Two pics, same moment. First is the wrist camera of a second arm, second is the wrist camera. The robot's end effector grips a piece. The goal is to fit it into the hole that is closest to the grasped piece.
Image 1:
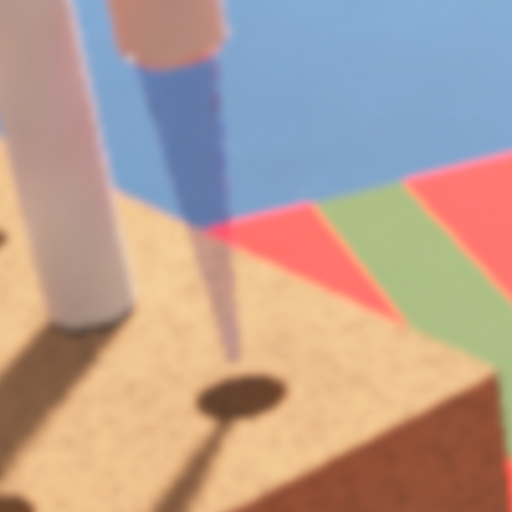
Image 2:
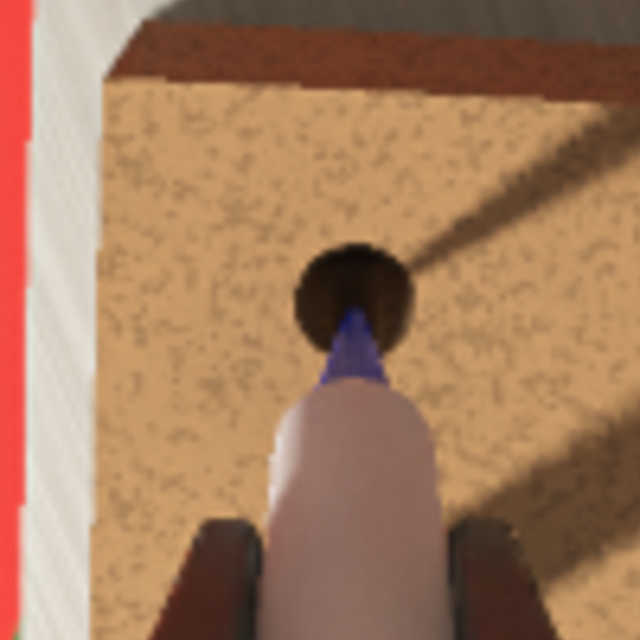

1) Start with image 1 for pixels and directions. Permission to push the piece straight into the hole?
Yes. It's lined up and straight, so push it straight in.
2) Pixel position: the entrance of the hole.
x=241, y=397
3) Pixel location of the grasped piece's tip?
x=234, y=360
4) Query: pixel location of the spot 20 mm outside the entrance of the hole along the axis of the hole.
x=205, y=208
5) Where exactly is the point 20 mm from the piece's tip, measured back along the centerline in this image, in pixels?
x=196, y=167
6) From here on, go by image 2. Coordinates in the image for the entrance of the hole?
x=355, y=303
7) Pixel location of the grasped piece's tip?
x=354, y=319
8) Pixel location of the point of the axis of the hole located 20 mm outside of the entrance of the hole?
x=355, y=379
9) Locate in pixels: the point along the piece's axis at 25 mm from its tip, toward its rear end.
x=354, y=421
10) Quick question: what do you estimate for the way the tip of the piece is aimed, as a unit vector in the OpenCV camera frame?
[0.00, -0.23, 0.97]
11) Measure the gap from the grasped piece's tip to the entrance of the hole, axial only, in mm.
4
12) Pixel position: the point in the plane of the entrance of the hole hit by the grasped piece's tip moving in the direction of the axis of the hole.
x=354, y=305
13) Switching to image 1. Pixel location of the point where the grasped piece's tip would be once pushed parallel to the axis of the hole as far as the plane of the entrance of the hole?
x=241, y=396
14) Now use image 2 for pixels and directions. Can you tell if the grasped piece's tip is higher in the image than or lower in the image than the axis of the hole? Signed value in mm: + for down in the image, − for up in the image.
0
